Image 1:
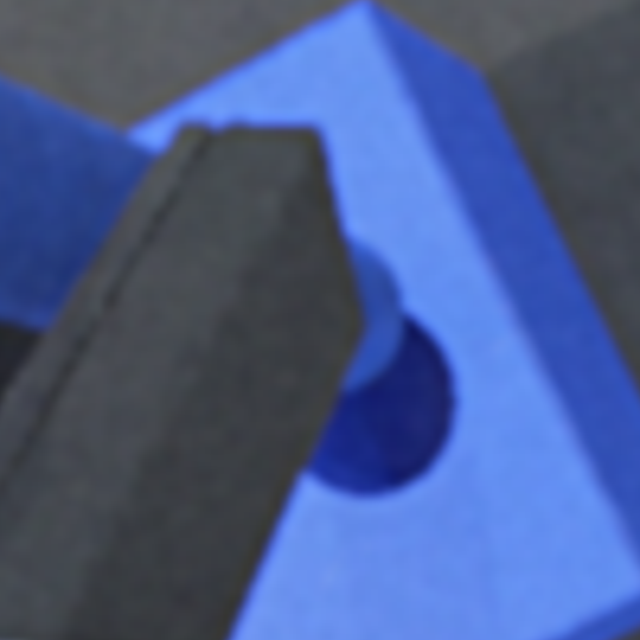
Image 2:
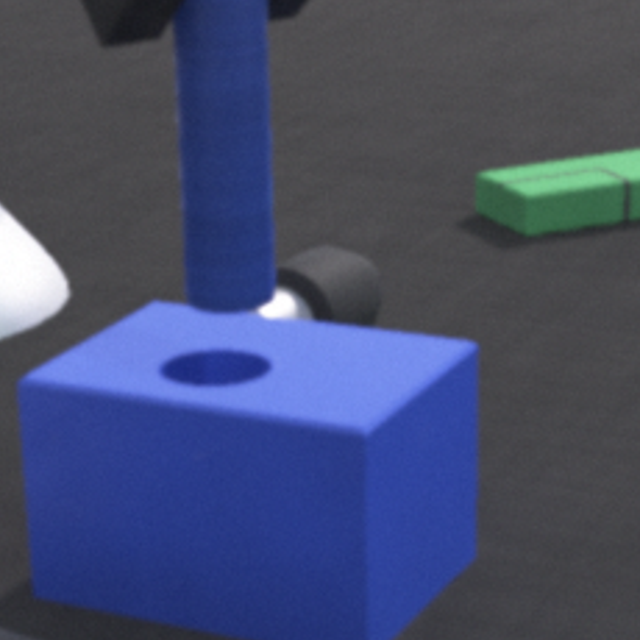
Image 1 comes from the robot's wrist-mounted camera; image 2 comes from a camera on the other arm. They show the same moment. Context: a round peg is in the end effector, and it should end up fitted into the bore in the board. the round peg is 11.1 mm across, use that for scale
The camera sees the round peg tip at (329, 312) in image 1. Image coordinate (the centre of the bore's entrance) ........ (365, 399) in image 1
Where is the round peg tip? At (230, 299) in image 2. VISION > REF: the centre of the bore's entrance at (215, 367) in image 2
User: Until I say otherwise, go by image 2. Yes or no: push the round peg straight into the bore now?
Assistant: No. Move the round peg 2.3 mm left and 5.1 mm away from the camera. Then slide it straight in.
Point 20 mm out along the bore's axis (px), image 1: (266, 383)
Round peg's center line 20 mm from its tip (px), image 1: (224, 277)
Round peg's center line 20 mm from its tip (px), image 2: (224, 141)
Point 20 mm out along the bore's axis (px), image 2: (209, 215)
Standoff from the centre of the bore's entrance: 10.6 mm
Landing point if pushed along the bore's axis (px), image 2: (233, 380)
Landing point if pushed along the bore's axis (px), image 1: (378, 324)

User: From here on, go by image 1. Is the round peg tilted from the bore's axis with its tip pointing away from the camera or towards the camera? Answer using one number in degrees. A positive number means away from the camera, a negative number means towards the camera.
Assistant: 1
